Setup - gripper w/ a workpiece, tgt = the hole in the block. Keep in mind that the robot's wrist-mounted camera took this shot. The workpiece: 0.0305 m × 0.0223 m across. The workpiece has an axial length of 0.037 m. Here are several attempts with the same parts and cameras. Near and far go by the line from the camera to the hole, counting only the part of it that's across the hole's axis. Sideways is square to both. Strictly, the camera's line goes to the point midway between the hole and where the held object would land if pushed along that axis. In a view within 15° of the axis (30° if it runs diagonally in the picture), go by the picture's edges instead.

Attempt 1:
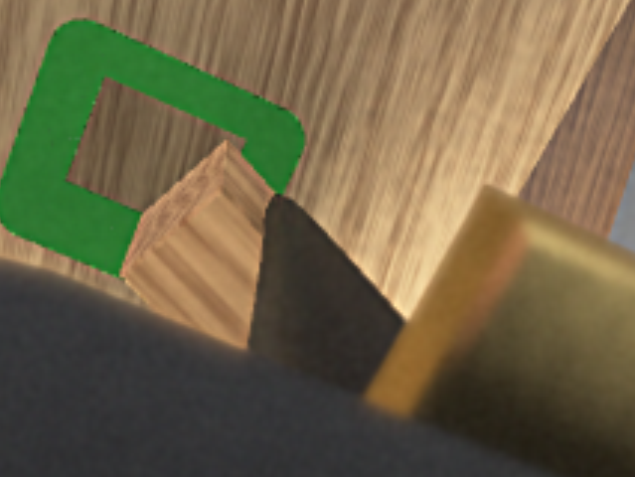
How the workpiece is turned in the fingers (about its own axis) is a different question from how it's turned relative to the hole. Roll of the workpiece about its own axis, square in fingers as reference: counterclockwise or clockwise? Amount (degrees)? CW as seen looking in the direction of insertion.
Clockwise, 24.4°

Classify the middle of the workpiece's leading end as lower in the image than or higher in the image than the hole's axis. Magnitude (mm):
Lower, 8.4 mm
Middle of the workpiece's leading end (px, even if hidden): (236, 233)

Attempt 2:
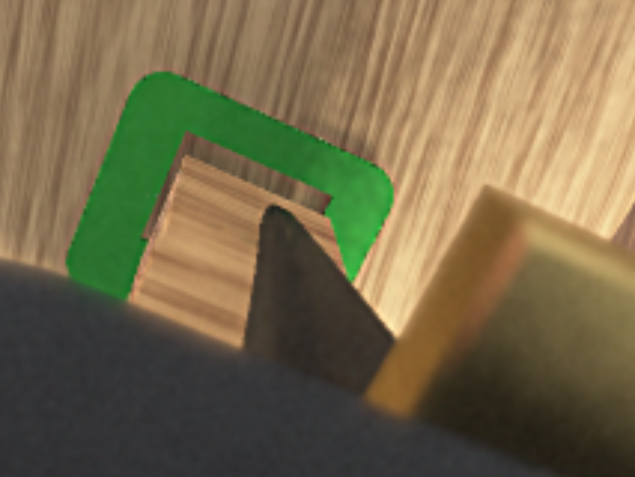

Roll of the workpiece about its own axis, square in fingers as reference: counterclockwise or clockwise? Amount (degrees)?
0.0°

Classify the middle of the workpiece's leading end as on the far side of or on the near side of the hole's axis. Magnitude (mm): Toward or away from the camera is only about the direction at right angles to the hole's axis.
0.0 mm
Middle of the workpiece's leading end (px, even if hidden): (235, 236)

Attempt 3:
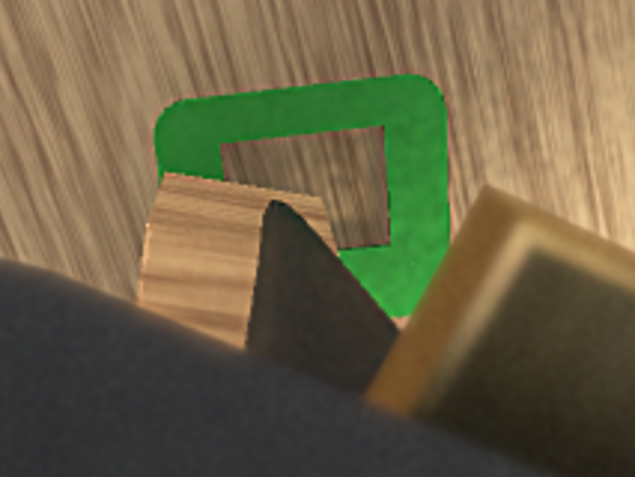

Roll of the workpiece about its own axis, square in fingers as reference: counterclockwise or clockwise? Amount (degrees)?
Counterclockwise, 14.6°

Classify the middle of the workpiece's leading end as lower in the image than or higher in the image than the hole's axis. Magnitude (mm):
Lower, 6.0 mm
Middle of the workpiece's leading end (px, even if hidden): (234, 238)

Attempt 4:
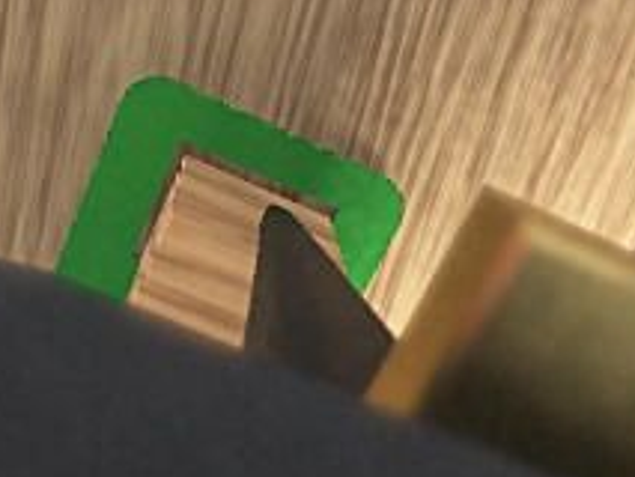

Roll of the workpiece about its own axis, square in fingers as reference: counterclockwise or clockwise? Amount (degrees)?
0.0°

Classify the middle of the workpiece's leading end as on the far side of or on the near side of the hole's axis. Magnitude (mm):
Far side, 0.8 mm
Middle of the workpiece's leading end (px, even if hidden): (235, 236)

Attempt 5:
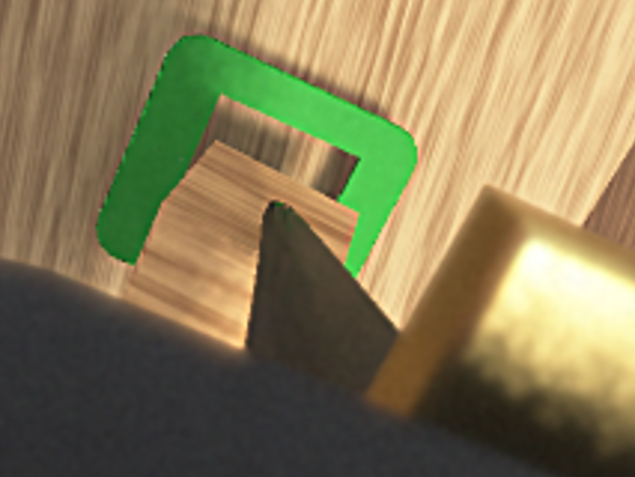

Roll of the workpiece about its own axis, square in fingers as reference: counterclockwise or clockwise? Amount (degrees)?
Clockwise, 1.3°

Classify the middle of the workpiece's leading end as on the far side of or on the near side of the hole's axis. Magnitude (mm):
Far side, 1.1 mm
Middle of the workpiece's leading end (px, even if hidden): (264, 223)

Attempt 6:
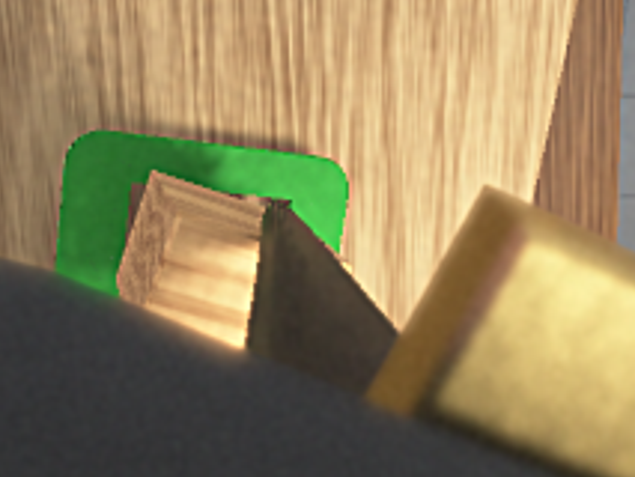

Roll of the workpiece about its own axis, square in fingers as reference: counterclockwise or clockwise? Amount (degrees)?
Counterclockwise, 2.7°

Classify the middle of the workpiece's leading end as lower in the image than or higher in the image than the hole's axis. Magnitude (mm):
Higher, 2.6 mm
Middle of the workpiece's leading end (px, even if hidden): (206, 247)
